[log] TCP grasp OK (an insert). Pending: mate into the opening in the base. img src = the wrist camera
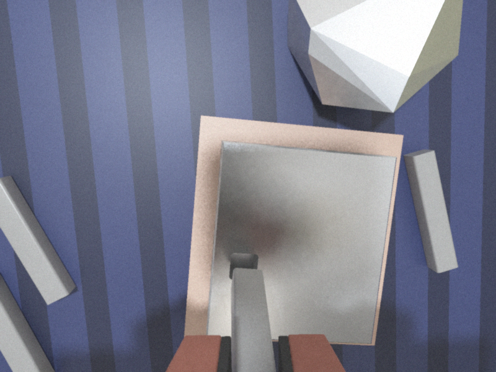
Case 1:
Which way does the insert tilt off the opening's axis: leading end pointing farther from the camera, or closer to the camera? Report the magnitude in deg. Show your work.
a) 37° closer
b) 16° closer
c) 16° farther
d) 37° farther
If it were straight, the insert would be seen about 21° from end-on
It's seen about 37° from end-on
Its rear end leans 37 - 21 = 16° farther from the camera, so its leading end points closer to the camera
So: b

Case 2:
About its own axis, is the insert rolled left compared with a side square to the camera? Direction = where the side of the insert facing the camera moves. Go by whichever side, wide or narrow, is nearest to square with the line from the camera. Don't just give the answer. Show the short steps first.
Across its leading end, its midline runs from (232, 280) to (261, 282)
Square to the camera, that would run from (232, 282) to (261, 279)
So it's rolled about 10° right
So: no

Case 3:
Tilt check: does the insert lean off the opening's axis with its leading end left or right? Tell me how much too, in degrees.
right, 5°

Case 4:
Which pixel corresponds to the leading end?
(246, 281)

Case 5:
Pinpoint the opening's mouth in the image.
(243, 267)

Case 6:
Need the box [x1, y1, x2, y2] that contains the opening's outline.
[228, 252, 258, 281]

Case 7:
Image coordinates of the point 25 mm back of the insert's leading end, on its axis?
(251, 351)

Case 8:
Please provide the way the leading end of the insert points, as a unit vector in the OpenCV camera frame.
[-0.05, -0.40, 0.91]

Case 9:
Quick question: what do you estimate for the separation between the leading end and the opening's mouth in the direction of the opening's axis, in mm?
11.8 mm

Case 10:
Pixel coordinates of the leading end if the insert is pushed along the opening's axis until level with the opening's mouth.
(243, 267)

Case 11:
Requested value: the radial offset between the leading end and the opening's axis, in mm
0.0 mm

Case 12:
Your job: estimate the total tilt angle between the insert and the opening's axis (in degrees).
16°
